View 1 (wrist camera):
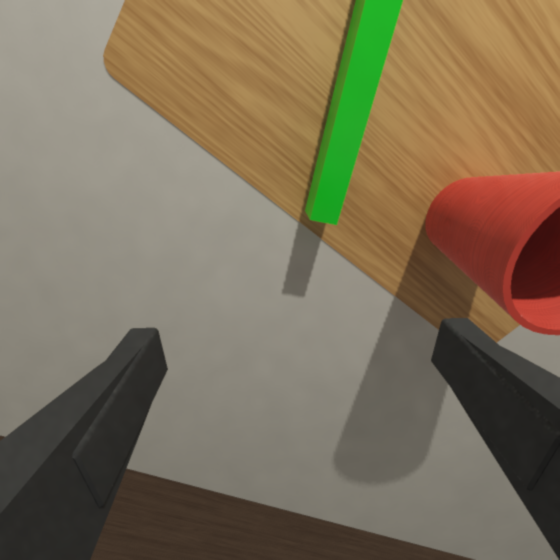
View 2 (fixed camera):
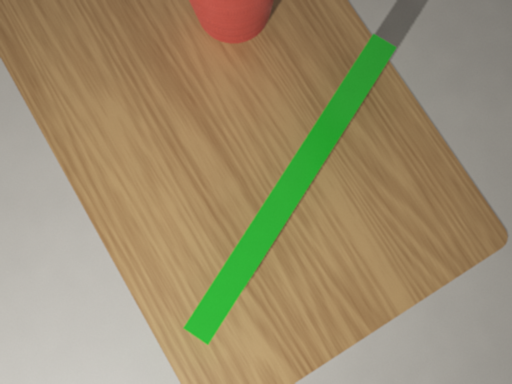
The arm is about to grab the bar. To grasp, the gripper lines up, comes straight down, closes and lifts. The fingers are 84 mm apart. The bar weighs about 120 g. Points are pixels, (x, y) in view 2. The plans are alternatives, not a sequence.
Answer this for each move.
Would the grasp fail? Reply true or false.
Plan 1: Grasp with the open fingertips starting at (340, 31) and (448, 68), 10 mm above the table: true
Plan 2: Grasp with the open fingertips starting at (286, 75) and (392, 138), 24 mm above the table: false
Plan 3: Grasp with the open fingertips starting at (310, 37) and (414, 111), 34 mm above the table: true
